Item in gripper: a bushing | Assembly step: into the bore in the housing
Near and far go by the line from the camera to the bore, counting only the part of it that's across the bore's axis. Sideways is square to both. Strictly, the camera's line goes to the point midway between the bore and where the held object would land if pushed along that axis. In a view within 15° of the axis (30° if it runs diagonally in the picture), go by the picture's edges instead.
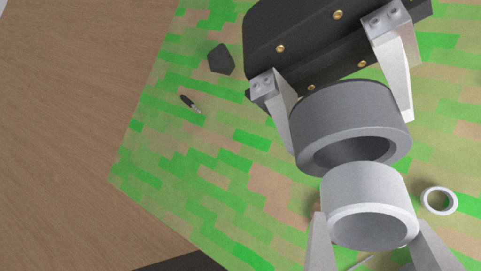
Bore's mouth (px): (350, 157)
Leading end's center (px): (359, 187)
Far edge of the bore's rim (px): (354, 170)
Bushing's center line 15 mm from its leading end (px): (365, 218)
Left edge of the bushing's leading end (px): (320, 192)
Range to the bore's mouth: 13.2 cm
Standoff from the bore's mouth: 14.7 mm
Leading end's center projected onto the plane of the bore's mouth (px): (351, 157)
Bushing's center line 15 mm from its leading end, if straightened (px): (369, 223)
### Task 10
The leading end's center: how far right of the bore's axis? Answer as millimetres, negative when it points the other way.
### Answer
0.2
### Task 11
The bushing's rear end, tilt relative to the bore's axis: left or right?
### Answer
Left
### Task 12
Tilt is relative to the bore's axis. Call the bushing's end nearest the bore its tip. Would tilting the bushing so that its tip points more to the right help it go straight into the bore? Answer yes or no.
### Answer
no
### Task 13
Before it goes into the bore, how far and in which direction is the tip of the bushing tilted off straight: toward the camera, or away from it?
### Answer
20° away from the camera
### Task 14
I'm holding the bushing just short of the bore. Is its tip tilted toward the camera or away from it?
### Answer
Away from the camera.
